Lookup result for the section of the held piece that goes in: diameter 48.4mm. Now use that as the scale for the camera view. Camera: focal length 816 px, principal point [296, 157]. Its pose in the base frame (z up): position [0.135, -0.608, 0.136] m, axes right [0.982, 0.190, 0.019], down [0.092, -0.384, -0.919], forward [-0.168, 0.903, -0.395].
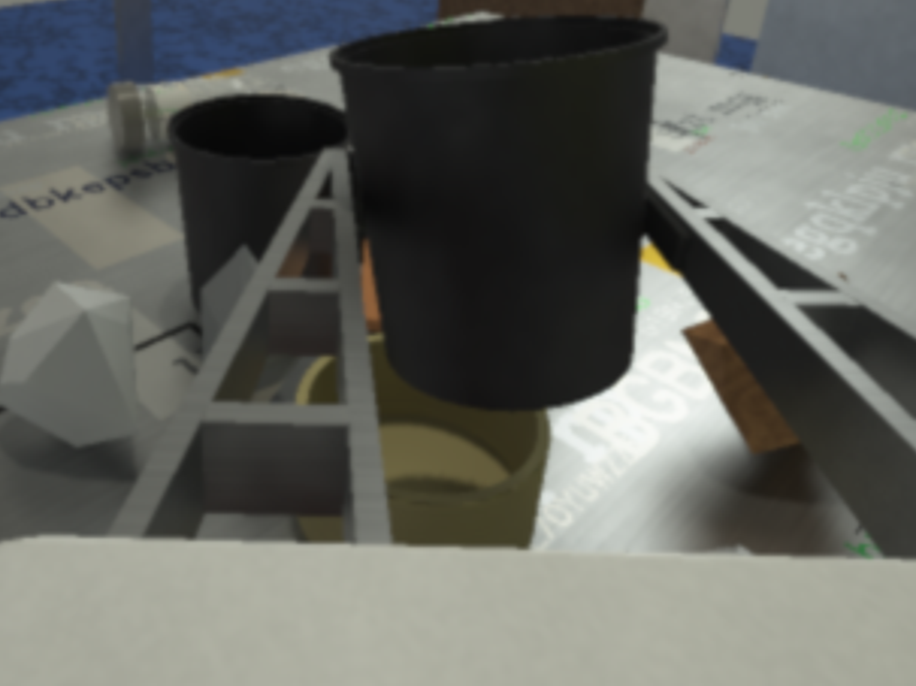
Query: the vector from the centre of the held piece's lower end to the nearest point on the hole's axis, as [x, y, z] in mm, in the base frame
[-15.3, 11.1, 0.0]
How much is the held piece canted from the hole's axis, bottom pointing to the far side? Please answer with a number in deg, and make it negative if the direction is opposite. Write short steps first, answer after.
If it were straight, the held piece would be seen about 55° from end-on
It's seen about 61° from end-on
Its rear end leans 61 - 55 = 6° to the far side, so its bottom points to the near side
So: -6
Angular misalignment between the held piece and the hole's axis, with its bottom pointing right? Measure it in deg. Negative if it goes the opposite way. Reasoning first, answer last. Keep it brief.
Bottom at [504, 344]
50 mm back along its center line: [493, 103]
If it were straight, that would be at [538, 112]
The difference has a component of 45.0 px left
At about 5.65 px/mm, that's 45.0 / 5.65 = 8.0 mm
Its rear end leans asin(8.0 / 50) = 9° that way, so its bottom points right
So: +9
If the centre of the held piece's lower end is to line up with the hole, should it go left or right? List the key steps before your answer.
Bottom at [504, 344], hole at [421, 405]
Gap along the axis ≈ 27.7 mm
Pushed straight in, it lands at [489, 449]
Its miss has a component of 73.2 px right
Scale that way ≈ 4.59 px/mm
Offset = 73.2 / 4.59 = 15.9 mm
So: left
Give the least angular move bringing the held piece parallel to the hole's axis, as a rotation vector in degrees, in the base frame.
[7, 9, 0]
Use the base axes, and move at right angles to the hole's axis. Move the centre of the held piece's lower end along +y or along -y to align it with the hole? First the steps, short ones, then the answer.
Move right ≈ -15.9 mm, along [1.00, -0.06, 0.00]
Move to the far side ≈ 10.1 mm, along [0.06, 1.00, 0.00]
y: -15.9 × -0.06 + 10.1 × 1.0 = 11.1 mm
So: +y
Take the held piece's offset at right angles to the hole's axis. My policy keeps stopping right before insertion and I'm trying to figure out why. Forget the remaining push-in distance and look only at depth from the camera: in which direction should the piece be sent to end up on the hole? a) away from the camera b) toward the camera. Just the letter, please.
a
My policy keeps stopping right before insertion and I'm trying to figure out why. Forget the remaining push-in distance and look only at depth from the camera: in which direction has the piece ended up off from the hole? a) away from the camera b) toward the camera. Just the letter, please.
b
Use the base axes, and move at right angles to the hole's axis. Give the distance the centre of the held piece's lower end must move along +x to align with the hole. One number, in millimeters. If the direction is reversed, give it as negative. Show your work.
Move right ≈ -15.9 mm, along [1.00, -0.06, 0.00]
Move to the far side ≈ 10.1 mm, along [0.06, 1.00, 0.00]
x: -15.9 × 1.0 + 10.1 × 0.06 = -15.3 mm
So: -15.3
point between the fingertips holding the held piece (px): [482, 169]
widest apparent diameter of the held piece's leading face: 248 px
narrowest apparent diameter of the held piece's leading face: 118 px
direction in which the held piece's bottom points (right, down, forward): [0.11, 0.96, 0.26]
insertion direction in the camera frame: [-0.02, 0.92, 0.39]
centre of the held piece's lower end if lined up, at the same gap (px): [431, 304]
